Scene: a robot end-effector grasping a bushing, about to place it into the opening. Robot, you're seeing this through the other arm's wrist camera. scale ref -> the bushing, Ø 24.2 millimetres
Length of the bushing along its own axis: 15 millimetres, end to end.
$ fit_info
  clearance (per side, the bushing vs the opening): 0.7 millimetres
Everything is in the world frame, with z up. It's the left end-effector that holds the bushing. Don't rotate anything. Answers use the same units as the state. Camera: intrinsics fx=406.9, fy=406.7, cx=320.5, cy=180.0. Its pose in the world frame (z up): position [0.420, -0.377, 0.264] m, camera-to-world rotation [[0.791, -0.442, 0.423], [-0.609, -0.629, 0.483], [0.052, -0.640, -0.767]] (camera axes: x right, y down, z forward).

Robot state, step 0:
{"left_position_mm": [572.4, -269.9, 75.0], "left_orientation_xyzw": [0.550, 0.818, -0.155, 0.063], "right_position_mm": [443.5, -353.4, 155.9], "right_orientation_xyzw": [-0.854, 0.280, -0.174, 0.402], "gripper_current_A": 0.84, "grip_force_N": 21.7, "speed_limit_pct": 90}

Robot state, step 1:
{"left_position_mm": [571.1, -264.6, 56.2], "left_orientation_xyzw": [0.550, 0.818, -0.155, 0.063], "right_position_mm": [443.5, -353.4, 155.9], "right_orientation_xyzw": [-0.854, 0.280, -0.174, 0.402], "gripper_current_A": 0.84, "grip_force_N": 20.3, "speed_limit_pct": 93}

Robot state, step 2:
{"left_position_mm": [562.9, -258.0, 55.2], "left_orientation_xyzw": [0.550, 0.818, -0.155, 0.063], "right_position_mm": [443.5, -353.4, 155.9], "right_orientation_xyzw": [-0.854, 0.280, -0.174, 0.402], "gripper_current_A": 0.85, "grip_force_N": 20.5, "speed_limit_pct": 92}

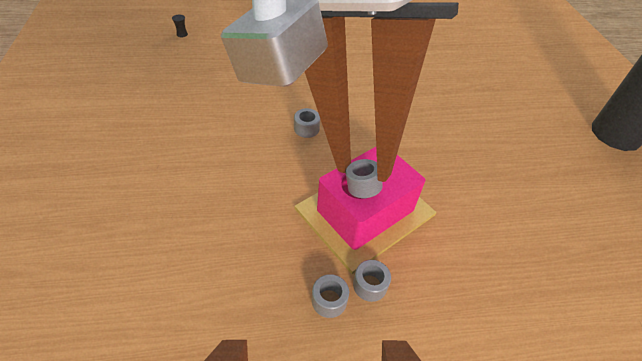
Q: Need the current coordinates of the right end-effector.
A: [443.5, -353.4, 155.9]
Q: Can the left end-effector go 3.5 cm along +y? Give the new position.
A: [562.9, -223.0, 55.2]
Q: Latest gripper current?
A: 0.85 A
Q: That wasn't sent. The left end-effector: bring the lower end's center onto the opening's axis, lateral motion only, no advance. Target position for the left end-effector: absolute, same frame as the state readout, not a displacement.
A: [563.9, -251.3, 55.2]
